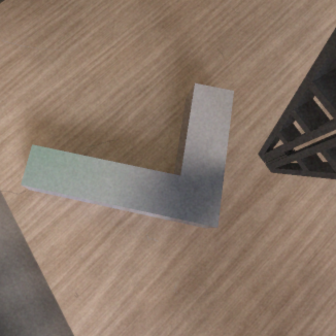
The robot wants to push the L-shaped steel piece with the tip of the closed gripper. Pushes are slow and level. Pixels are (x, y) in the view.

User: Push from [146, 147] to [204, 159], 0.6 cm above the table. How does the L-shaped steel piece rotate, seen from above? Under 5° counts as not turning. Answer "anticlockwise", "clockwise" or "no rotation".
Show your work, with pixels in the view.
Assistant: In the view, it goes mostly right.
The center of mass is at [150, 169].
The push's line passes above the center of mass.
Pushing right, above the center of mass, turns it clockwise.
Answer: clockwise
